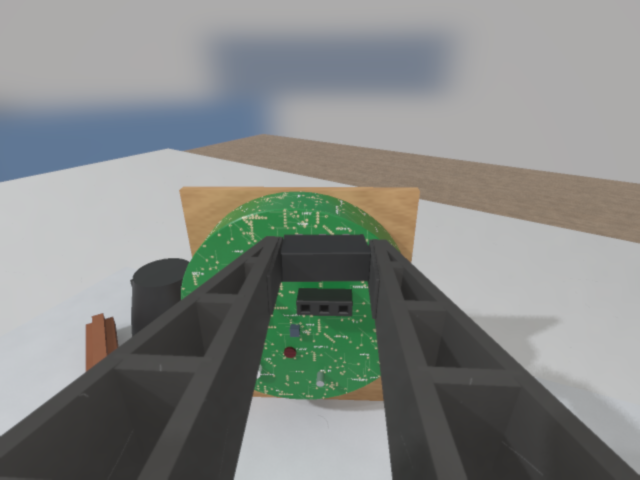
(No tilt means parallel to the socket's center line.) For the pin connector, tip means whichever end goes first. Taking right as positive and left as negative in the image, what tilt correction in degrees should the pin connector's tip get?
4°

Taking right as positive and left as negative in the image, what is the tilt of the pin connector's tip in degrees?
-4°

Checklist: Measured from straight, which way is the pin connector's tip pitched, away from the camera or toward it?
The tip is pitched 5° away from the camera.

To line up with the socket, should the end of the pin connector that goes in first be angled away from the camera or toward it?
toward

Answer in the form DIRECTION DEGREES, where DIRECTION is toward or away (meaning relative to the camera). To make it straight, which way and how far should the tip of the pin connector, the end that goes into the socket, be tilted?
toward 5

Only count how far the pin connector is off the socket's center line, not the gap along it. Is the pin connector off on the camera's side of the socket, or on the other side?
the camera's side

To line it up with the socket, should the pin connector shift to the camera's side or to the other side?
the other side

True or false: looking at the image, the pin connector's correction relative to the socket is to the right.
True
